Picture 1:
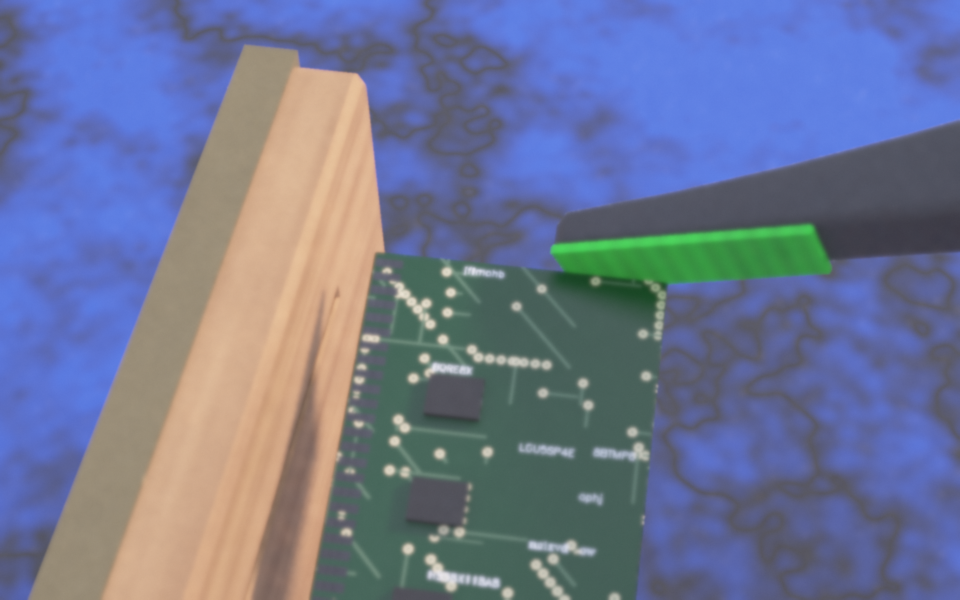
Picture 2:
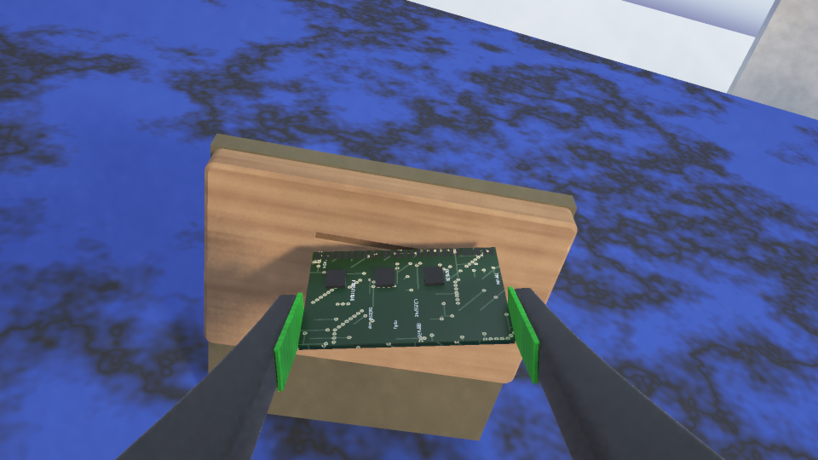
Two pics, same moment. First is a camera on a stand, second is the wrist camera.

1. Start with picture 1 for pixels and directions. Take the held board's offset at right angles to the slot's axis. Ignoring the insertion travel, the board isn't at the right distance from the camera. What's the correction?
Move it farther from the camera.

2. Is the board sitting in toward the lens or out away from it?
in

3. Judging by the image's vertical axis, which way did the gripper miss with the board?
Up

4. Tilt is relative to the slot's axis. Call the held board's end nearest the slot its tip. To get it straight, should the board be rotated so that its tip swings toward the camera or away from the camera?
Away from the camera

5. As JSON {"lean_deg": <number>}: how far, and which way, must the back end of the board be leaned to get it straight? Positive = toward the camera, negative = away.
{"lean_deg": 2.0}

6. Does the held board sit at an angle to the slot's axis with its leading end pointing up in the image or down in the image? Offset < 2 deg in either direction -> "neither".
neither

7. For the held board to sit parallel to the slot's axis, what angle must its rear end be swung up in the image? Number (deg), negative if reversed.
-1.1

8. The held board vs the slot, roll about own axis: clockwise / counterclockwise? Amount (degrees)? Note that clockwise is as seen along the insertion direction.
12.0 deg counterclockwise
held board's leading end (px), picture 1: [338, 449]
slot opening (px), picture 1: [288, 461]
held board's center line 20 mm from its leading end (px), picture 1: [497, 468]
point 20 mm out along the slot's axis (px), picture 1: [441, 483]
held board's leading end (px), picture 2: [404, 251]
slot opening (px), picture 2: [402, 249]
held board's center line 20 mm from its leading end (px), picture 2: [405, 295]
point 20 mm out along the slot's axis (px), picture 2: [401, 290]
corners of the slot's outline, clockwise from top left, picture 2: [316, 233], [487, 260], [485, 265], [316, 238]
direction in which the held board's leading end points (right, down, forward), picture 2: [-0.02, -0.60, 0.80]
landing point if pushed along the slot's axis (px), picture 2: [404, 237]
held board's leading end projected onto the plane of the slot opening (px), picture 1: [282, 441]
